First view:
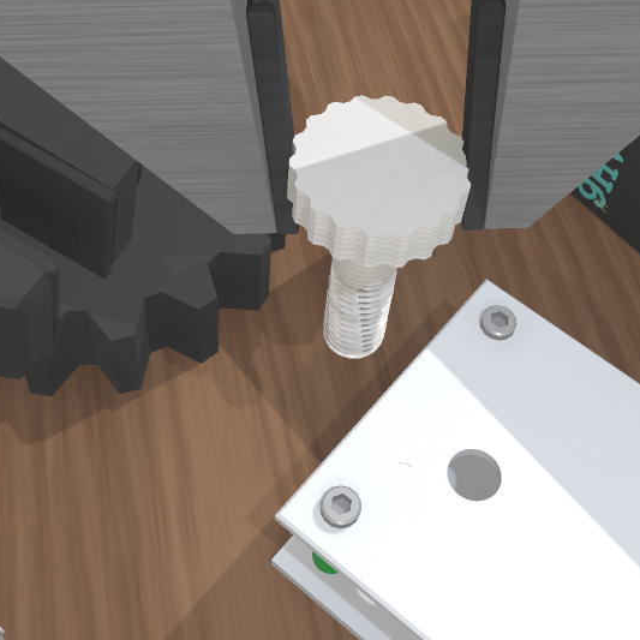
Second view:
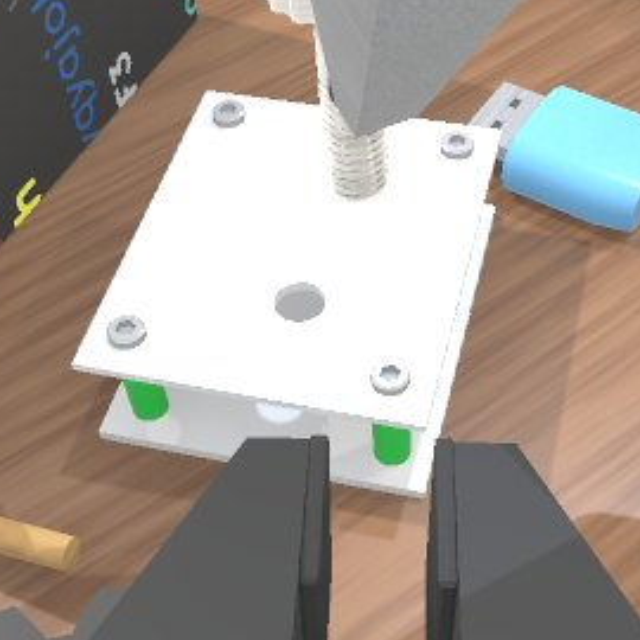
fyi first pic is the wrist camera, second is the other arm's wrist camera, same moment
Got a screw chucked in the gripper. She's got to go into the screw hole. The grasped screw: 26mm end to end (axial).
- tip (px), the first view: [353, 333]
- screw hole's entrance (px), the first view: [474, 474]
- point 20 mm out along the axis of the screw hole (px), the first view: [505, 398]
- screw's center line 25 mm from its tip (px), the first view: [380, 169]
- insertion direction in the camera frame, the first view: [-0.10, 0.62, 0.77]
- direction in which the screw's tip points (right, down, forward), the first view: [-0.10, 0.62, 0.77]
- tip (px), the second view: [357, 182]
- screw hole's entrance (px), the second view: [299, 301]
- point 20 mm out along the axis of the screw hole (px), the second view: [285, 184]
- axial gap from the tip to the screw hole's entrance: 34.6 mm
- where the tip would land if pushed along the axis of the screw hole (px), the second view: [369, 399]
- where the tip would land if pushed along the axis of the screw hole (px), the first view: [328, 480]
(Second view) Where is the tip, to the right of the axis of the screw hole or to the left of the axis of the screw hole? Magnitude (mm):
right, 7.4 mm
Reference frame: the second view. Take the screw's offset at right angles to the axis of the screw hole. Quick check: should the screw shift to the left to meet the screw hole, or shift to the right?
It should shift to the left.
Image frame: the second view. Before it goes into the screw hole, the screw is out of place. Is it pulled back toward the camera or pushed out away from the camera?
Pulled back
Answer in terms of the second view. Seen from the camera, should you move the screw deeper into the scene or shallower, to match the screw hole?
Deeper
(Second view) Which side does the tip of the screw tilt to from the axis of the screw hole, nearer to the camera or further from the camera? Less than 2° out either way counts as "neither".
neither
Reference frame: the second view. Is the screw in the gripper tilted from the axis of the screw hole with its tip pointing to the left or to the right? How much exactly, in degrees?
0°
